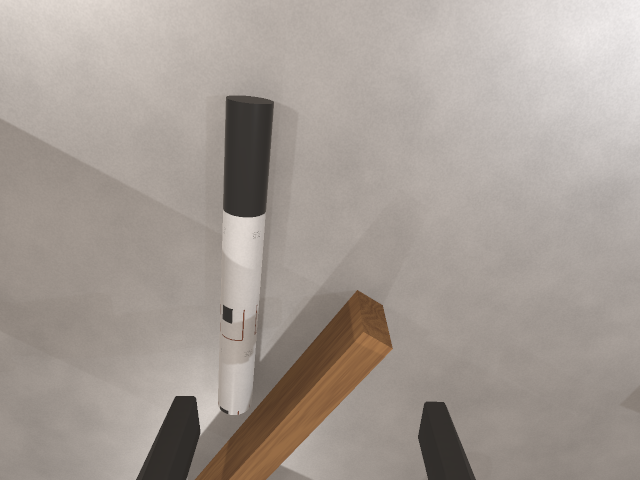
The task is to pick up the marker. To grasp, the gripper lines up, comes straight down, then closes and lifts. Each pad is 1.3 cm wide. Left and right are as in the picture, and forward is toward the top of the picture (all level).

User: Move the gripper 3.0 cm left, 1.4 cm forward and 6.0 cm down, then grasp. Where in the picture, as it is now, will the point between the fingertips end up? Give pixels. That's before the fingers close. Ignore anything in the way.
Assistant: (240, 273)

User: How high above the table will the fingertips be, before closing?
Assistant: 0.7 cm

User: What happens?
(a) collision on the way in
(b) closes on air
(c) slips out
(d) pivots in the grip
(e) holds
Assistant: e
